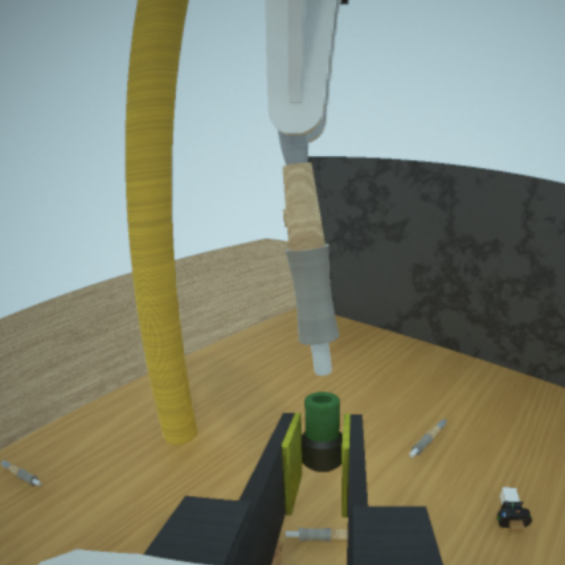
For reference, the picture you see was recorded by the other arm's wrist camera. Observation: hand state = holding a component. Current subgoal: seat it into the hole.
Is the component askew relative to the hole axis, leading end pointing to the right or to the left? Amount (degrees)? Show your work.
Leading end at (323, 371)
50 mm back along its center line: (301, 202)
If it were straight, that would be at (325, 201)
The difference has a component of 23.7 px to the left
At about 3.73 px/mm, that's 23.7 / 3.73 = 6.4 mm
Its tail end leans asin(6.4 / 50) = 7° that way, so its leading end points to the right
Final answer: right, 7°
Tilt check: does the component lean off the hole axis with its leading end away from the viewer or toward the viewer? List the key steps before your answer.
If it were straight, the component would be seen about 68° from end-on
It's seen about 65° from end-on
Its tail end leans 68 - 65 = 3° toward the viewer, so its leading end points away from the viewer
Final answer: away
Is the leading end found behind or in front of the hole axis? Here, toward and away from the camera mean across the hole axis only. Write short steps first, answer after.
Leading end at (323, 371), hole at (322, 398)
Gap along the axis ≈ 8.1 mm
Pushed straight in, it lands at (323, 396)
Its miss has a component of 2.5 px away from the viewer
Scale that way ≈ 1.39 px/mm
Offset = 2.5 / 1.39 = 1.8 mm
Final answer: behind
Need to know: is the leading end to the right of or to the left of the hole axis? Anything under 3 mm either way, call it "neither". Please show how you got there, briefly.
Leading end at (323, 371), hole at (322, 398)
Gap along the axis ≈ 8.1 mm
Pushed straight in, it lands at (323, 396)
Its miss has a component of 1.2 px to the right
Scale that way ≈ 3.25 px/mm
Offset = 1.2 / 3.25 = 0.4 mm
Final answer: neither
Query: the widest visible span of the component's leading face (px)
17 px
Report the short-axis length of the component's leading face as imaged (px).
7 px
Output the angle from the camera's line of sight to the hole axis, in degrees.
64°
